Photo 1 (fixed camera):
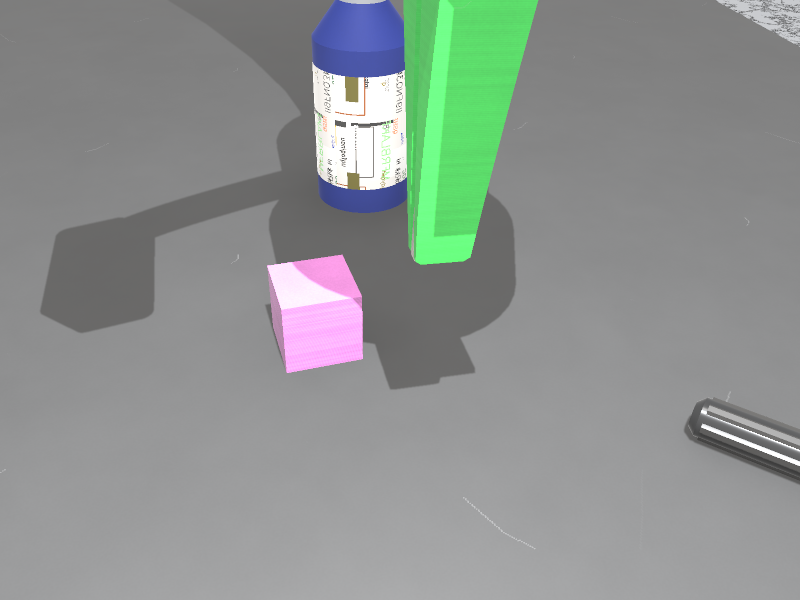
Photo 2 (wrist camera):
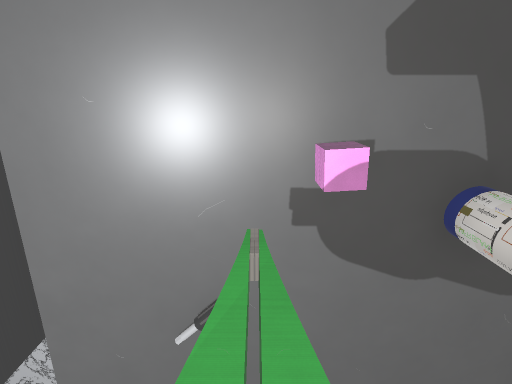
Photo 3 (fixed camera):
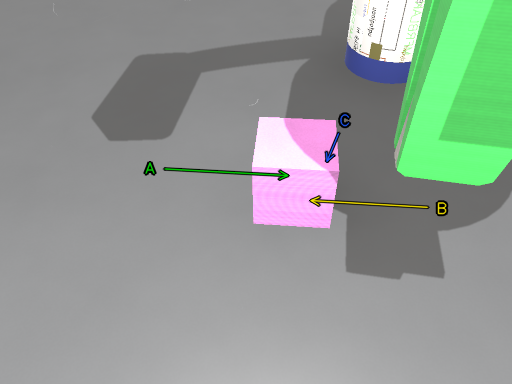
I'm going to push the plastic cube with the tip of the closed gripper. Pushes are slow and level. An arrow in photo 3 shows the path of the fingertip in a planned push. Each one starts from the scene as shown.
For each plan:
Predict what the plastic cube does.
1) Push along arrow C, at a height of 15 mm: It slides, and turns clockwise by about 10° (seen from above).
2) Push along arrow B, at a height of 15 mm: It slides, and turns clockwise by about 30° (seen from above).
